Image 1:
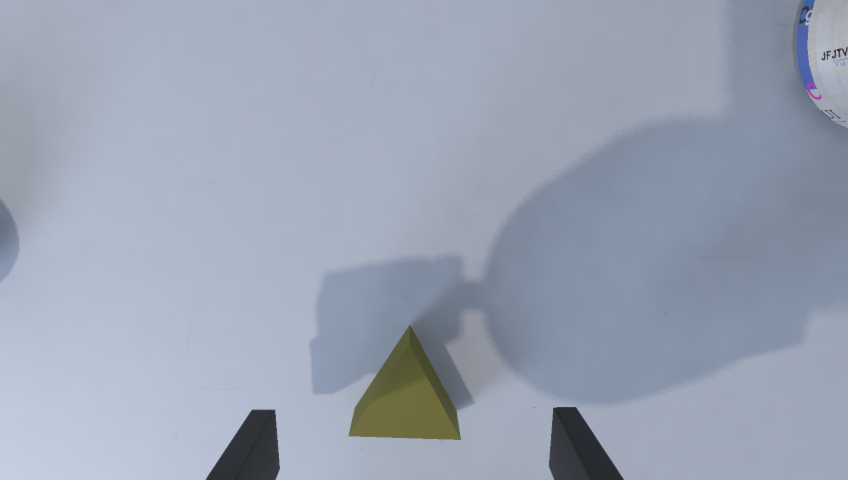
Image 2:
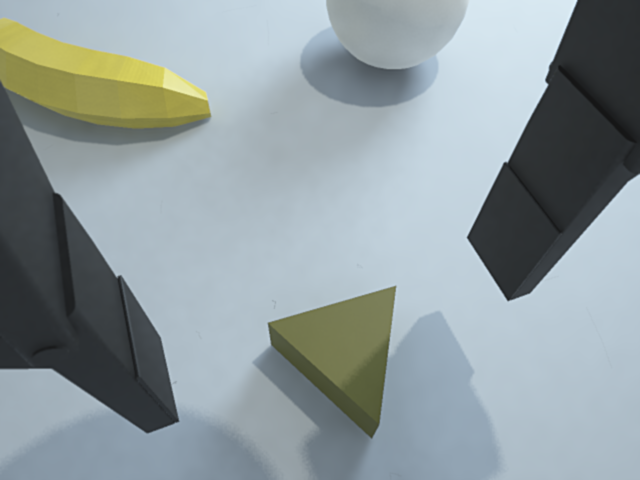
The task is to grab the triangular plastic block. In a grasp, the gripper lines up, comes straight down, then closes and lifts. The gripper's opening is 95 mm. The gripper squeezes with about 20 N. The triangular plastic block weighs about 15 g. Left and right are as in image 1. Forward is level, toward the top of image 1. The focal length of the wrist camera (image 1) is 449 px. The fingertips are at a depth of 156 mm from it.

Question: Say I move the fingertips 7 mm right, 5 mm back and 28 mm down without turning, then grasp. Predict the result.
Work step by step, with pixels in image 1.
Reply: Open fingertips: (317, 403) and (547, 401)
Their height above the table: 7 mm
Way in: clear.
The fingers overlap it by 12 mm from their tips.
Width at the pads: 43 mm
Once gripped, the pads press on it head-on.
Weight: about 15 g
Center of mass: (406, 394), 7 mm horizontally from the middle of where it's gripped
The pads can hold that.
Answer: It's held firmly, and lifts cleanly.
